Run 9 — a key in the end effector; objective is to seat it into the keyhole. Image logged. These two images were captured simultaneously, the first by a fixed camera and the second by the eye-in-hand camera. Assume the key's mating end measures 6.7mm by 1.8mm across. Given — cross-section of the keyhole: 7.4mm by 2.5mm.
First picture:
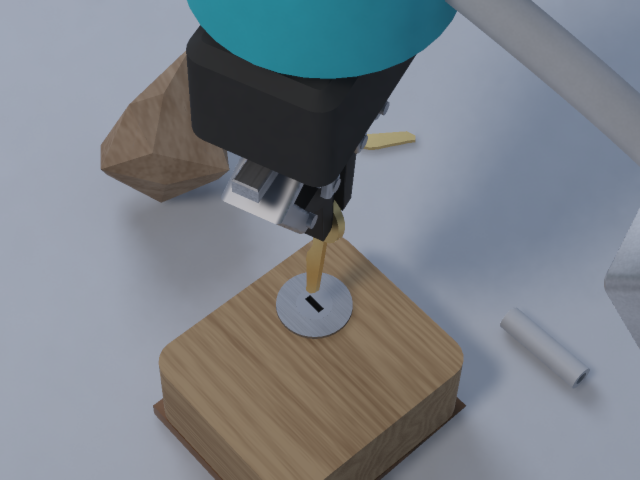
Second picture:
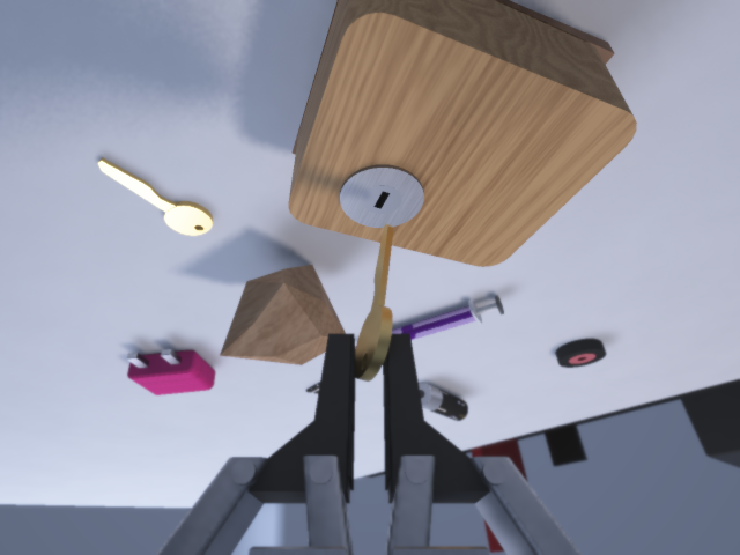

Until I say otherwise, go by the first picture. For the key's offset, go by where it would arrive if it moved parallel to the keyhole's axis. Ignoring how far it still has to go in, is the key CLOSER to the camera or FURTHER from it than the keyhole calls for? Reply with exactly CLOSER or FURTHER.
CLOSER
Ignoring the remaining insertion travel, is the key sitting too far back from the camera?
No.
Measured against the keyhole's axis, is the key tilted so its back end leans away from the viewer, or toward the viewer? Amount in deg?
5° away
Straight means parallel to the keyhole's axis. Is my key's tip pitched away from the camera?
No.
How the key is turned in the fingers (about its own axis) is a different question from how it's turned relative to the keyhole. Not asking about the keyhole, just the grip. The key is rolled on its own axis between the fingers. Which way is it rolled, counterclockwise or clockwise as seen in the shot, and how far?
Clockwise, 21°
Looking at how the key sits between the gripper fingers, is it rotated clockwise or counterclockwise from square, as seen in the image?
Clockwise
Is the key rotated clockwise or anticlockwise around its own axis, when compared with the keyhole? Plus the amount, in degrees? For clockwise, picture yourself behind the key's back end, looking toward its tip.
0°
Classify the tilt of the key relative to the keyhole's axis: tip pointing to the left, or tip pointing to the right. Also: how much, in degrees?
5° left
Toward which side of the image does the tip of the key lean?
Left
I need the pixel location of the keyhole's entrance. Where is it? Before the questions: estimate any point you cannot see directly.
(314, 303)
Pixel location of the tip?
(309, 290)
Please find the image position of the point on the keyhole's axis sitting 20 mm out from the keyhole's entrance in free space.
(315, 272)
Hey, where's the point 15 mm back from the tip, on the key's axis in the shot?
(314, 262)
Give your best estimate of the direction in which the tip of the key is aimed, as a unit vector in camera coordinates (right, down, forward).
[-0.10, 0.63, 0.77]
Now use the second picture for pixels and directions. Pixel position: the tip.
(387, 226)
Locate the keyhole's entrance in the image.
(381, 200)
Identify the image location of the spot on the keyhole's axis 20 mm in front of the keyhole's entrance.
(382, 250)
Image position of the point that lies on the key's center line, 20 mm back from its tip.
(380, 279)
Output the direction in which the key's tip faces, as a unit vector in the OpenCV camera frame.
[0.12, -0.80, 0.59]
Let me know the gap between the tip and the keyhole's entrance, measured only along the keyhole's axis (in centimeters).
1.00
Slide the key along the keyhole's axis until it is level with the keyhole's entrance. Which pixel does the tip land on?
(386, 202)
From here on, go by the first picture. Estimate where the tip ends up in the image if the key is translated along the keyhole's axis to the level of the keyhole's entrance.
(309, 306)
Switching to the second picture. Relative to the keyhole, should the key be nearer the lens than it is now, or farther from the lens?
Nearer
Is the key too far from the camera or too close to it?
Too far from the camera, by 1.2 mm.
